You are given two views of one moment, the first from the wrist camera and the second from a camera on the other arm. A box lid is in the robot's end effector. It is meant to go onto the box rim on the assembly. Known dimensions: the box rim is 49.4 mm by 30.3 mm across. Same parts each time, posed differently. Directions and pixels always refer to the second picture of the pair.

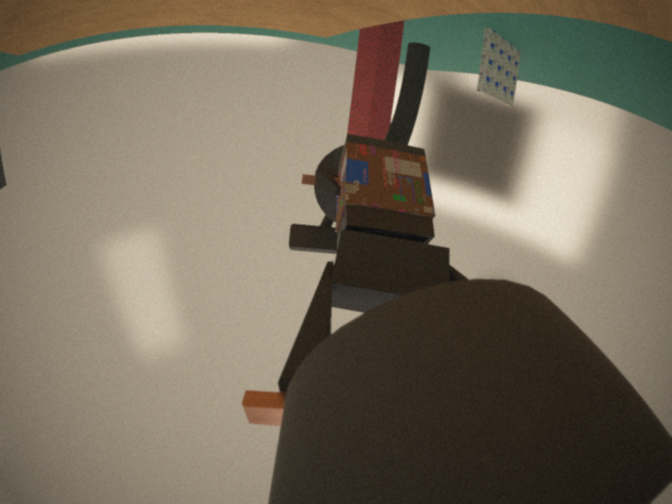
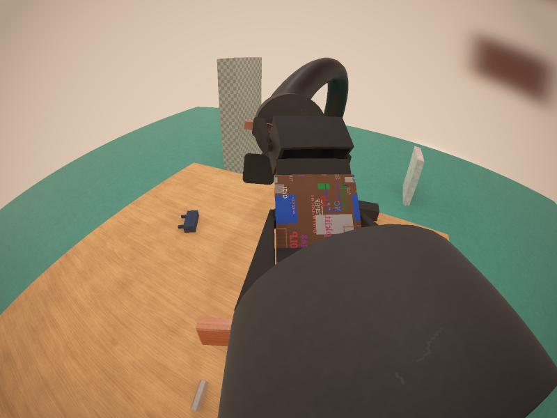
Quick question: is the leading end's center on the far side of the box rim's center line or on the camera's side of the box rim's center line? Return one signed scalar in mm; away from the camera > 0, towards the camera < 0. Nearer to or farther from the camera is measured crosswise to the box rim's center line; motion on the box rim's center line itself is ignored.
3.3
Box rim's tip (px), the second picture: (310, 169)
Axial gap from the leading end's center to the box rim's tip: 8.3 mm

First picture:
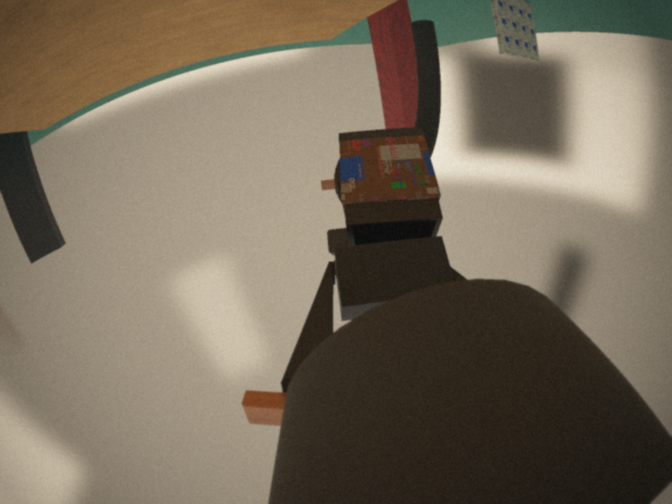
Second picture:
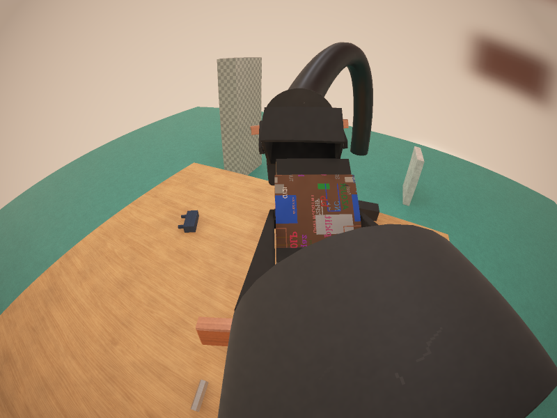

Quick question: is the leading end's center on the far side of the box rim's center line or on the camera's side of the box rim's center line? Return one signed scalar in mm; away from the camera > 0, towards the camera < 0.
-6.5
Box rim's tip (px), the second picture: (310, 169)
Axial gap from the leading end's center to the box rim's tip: 9.1 mm

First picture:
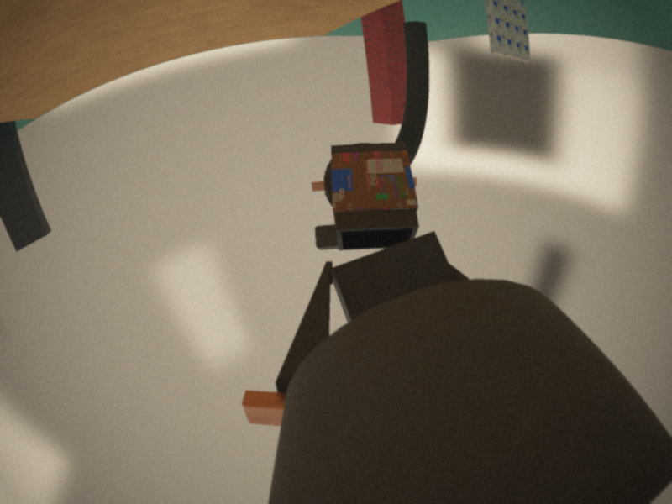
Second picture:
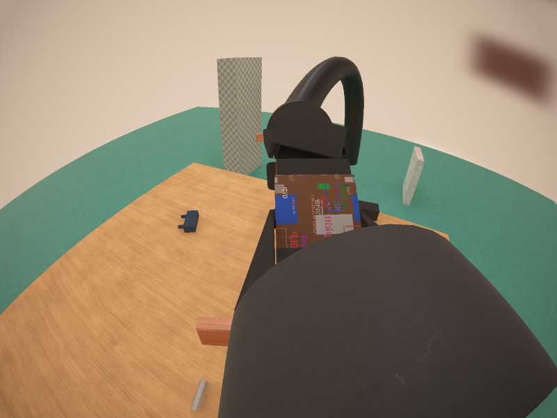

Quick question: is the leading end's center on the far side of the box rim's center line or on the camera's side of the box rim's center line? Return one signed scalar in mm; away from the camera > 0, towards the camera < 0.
18.8
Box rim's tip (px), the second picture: (310, 169)
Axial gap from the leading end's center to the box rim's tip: 19.6 mm

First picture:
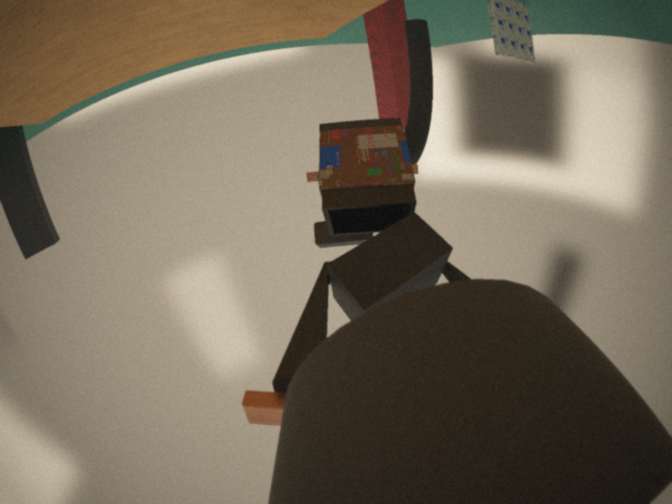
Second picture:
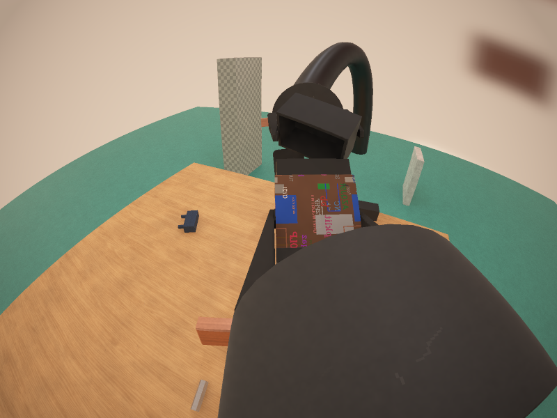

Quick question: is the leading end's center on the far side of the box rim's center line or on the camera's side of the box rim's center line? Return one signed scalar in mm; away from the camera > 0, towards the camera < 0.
-5.7
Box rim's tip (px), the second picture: (310, 169)
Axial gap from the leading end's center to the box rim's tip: 19.1 mm

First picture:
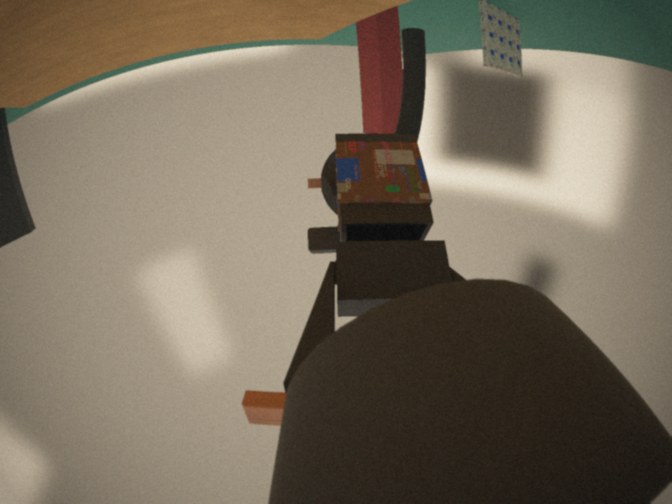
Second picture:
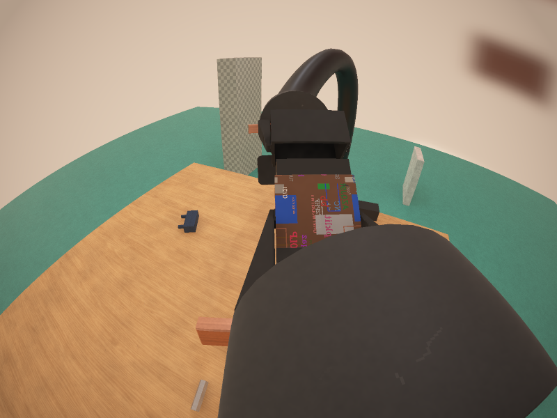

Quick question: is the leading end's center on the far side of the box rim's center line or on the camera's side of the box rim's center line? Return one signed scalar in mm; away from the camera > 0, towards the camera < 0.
0.0
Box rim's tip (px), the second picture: (310, 169)
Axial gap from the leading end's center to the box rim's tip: 11.8 mm

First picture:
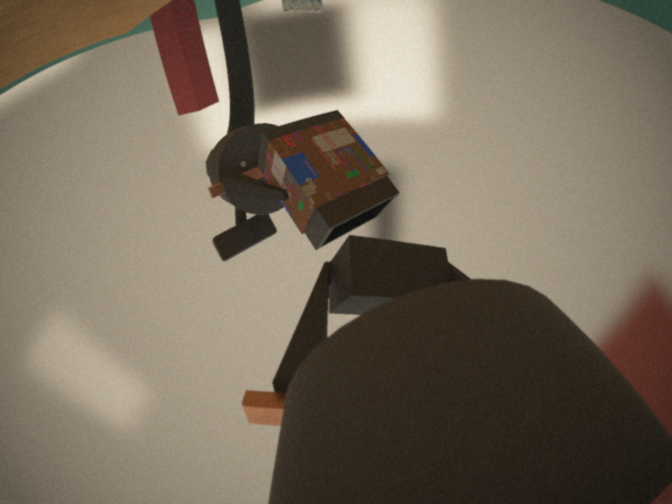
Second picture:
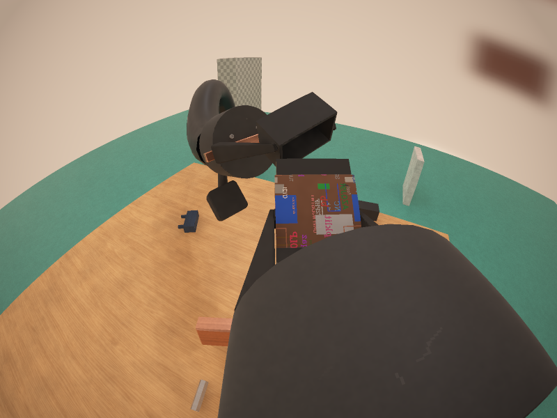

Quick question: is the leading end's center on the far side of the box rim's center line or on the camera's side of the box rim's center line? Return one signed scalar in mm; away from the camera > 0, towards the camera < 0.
2.5
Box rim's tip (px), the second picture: (310, 169)
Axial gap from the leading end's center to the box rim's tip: 24.6 mm
